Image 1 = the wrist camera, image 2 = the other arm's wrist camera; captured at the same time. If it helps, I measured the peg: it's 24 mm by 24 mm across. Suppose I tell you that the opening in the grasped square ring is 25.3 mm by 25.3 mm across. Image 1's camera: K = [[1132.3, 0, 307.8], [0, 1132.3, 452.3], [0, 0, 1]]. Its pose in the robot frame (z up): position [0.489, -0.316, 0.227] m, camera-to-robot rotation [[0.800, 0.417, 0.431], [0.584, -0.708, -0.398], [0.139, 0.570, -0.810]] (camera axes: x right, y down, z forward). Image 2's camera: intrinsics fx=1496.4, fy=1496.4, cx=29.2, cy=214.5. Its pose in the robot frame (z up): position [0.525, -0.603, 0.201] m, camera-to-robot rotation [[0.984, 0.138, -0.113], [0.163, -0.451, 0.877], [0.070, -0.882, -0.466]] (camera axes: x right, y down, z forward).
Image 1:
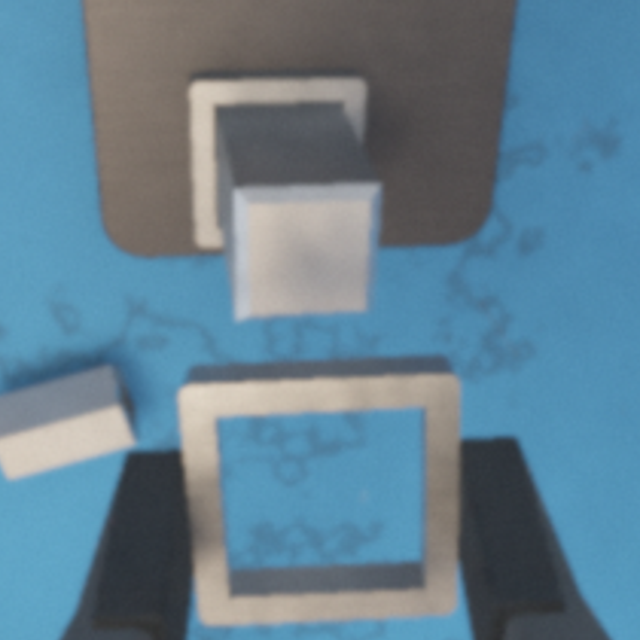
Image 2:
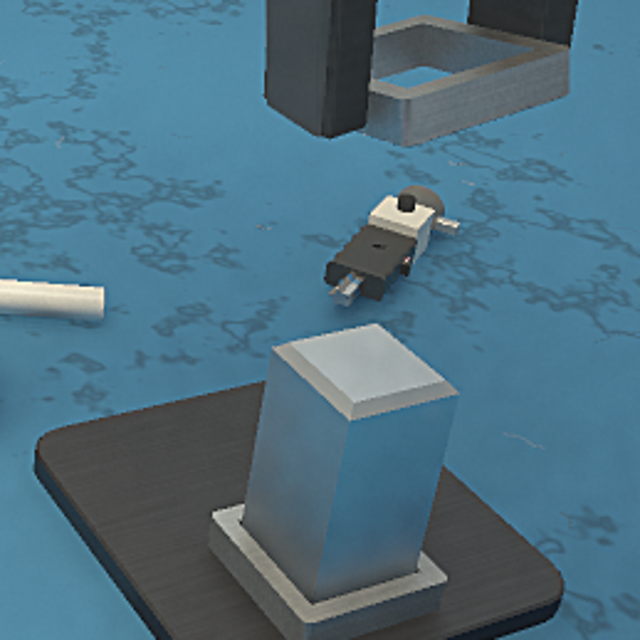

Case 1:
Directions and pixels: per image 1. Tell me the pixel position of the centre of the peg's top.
x=308, y=259
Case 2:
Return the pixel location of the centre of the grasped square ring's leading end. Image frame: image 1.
x=322, y=479
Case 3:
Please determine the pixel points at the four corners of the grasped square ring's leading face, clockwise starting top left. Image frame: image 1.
x=183, y=364, x=452, y=352, x=449, y=584, x=204, y=595
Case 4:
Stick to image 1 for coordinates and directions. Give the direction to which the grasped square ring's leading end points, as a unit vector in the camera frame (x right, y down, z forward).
[-0.02, -0.41, 0.91]
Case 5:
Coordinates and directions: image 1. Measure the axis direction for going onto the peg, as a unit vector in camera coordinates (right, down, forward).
[-0.14, -0.57, 0.81]
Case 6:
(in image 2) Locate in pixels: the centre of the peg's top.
x=366, y=361
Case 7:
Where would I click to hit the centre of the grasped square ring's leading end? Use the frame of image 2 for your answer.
x=416, y=99
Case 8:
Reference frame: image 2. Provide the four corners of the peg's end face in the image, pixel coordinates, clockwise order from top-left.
x=288, y=342, x=376, y=323, x=445, y=380, x=354, y=402
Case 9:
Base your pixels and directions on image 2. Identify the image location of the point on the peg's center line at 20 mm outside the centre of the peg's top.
x=386, y=264
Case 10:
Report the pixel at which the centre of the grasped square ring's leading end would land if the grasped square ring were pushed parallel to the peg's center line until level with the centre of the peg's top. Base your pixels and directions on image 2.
x=357, y=383
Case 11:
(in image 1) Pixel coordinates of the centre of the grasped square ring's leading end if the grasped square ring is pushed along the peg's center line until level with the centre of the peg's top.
x=274, y=289
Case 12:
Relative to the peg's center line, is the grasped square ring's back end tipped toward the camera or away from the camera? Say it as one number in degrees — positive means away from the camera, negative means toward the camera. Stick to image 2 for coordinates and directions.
+3
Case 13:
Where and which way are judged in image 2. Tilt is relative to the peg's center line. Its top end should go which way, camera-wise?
Toward the camera.
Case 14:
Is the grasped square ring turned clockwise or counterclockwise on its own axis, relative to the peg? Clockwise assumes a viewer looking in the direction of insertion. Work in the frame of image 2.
counterclockwise
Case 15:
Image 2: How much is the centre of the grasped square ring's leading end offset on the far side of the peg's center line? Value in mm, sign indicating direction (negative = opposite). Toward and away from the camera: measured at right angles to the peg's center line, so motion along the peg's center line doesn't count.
-7.8
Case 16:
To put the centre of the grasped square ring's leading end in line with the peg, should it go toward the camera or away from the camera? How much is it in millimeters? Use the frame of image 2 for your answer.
away, 7.8 mm
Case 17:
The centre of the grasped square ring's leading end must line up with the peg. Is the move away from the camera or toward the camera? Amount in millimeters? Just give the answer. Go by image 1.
toward, 3.6 mm
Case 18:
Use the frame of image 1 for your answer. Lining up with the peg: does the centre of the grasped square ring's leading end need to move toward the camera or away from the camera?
toward
